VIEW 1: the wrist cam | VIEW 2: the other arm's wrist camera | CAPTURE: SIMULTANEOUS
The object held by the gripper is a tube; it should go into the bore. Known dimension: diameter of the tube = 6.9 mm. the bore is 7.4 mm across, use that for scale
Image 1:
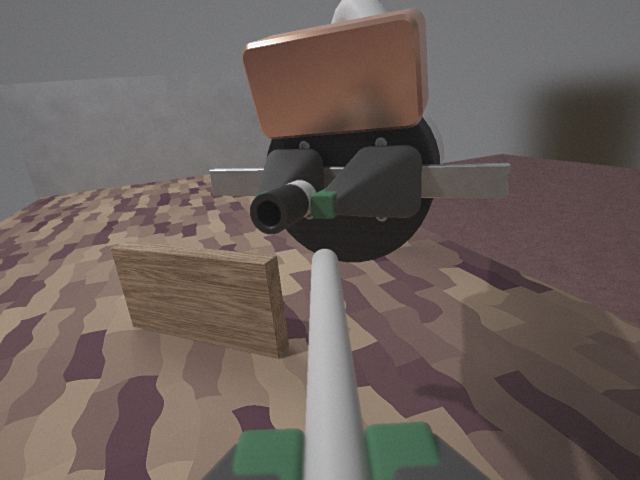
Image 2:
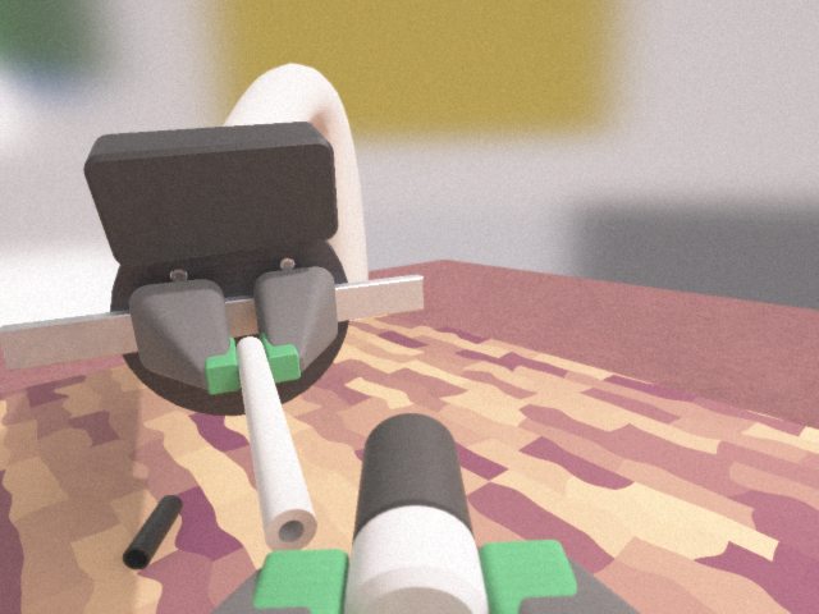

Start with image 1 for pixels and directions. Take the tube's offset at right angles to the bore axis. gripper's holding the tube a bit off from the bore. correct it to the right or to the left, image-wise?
to the left

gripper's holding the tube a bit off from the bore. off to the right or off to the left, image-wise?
to the right

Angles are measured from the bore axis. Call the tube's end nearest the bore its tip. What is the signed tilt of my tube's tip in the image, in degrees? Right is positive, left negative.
-21°

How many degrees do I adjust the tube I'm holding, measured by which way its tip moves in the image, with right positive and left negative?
21°

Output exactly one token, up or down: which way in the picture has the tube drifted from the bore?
down
